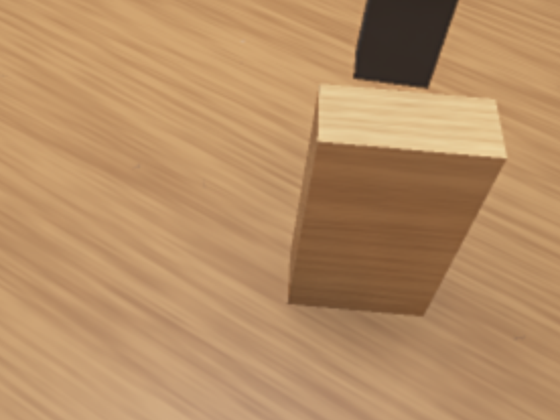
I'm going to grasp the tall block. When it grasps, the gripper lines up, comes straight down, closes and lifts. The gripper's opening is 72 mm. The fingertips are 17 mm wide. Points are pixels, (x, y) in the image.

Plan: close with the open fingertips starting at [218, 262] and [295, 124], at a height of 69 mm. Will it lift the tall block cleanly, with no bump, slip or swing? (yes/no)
no
